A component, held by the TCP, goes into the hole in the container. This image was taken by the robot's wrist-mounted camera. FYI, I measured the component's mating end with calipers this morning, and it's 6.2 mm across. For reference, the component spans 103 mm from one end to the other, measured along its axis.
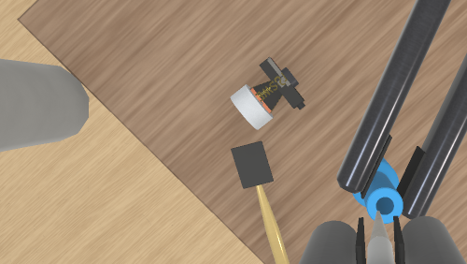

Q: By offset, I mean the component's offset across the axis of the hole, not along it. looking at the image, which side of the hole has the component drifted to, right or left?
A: left
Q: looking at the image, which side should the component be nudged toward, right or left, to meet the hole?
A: right
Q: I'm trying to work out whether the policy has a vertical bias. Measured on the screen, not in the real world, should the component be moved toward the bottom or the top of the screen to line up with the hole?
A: Top
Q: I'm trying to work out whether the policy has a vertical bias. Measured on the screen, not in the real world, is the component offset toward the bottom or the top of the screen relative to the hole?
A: Bottom
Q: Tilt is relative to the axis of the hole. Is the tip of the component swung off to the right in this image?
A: Yes.
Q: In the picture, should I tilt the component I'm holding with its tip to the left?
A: Yes
